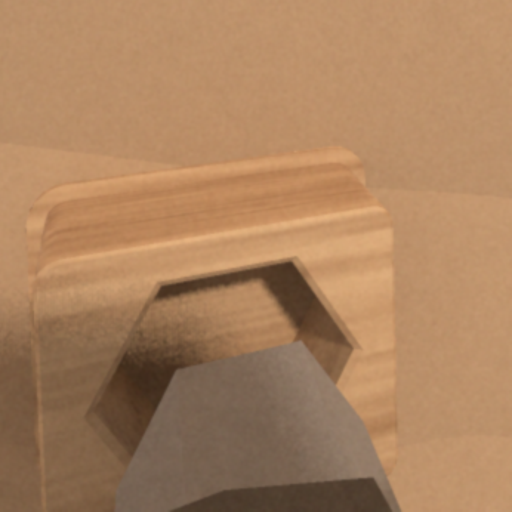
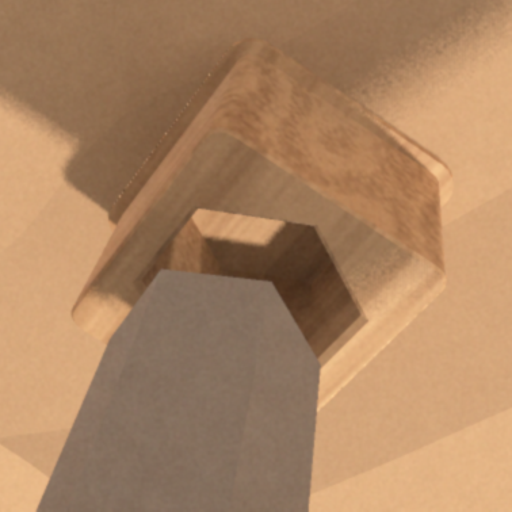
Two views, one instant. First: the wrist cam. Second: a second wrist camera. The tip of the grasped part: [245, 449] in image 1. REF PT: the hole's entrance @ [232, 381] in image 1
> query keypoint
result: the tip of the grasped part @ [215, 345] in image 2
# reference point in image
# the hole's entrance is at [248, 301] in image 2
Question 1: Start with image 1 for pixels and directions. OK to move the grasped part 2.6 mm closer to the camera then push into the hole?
Not yet. Swing the grasped part's back end 2° right, pivoting on its tip. Then make that move, and guide it straight in.
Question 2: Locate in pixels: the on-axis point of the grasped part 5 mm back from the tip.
[250, 477]
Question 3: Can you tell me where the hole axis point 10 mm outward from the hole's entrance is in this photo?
[245, 430]
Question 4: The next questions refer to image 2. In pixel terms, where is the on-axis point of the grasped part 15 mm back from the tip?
[186, 460]
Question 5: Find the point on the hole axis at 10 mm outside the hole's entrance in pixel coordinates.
[232, 364]
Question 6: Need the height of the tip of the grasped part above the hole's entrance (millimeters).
9.0
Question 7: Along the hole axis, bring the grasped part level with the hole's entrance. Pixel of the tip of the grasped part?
[231, 290]
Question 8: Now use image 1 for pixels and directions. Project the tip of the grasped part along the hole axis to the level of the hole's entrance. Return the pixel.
[233, 404]
